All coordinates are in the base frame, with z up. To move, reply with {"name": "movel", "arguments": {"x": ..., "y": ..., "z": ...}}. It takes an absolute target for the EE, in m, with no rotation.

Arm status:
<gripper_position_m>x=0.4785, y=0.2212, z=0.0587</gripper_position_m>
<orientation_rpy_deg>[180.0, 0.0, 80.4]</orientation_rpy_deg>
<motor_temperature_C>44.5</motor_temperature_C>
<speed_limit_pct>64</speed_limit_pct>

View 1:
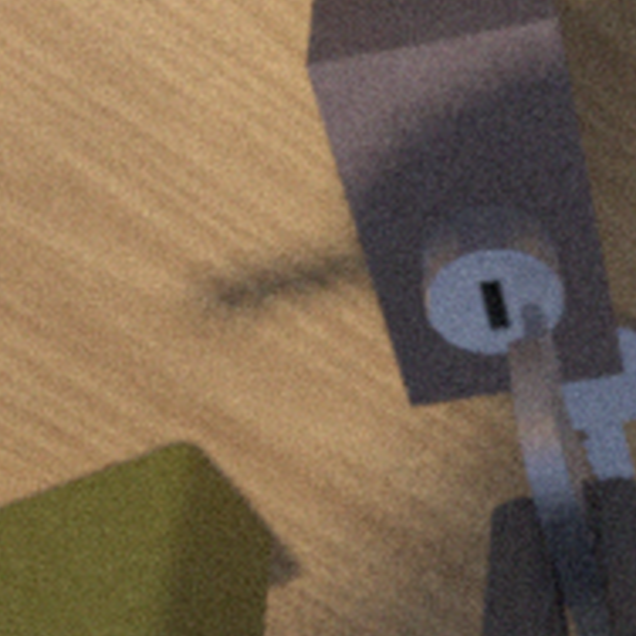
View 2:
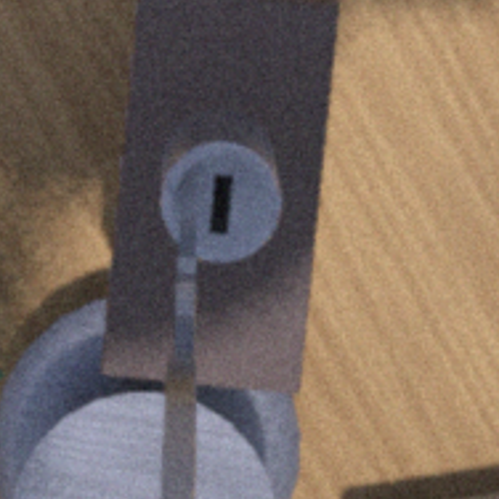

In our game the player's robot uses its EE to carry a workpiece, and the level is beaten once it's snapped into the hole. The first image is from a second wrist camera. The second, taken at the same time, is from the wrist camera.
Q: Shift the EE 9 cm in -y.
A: {"name": "movel", "arguments": {"x": 0.4785, "y": 0.1312, "z": 0.0587}}
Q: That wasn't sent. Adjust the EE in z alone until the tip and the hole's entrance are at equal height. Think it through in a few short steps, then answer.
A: Now at x=0.4785, y=0.2212, z=0.0587
Move by x=0.0000, y=0.0000, z=-0.0036
x: 0.4785 + 0.0000 = 0.4785
y: 0.2212 + 0.0000 = 0.2212
z: 0.0587 - 0.0036 = 0.0551
Answer: {"name": "movel", "arguments": {"x": 0.4785, "y": 0.2212, "z": 0.0551}}
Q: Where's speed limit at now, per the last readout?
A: 64%
